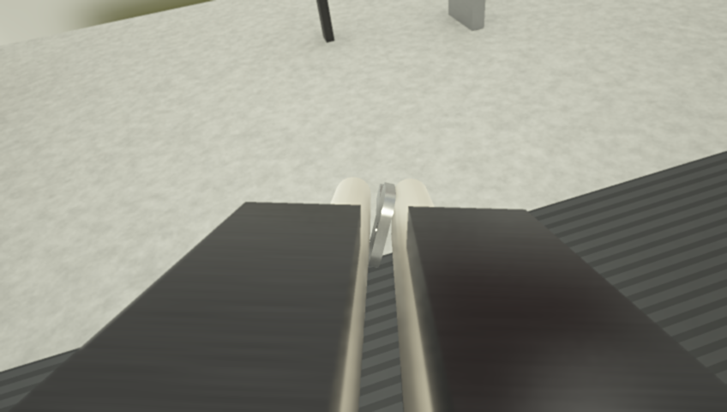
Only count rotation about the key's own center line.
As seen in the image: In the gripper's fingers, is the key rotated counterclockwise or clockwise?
Clockwise
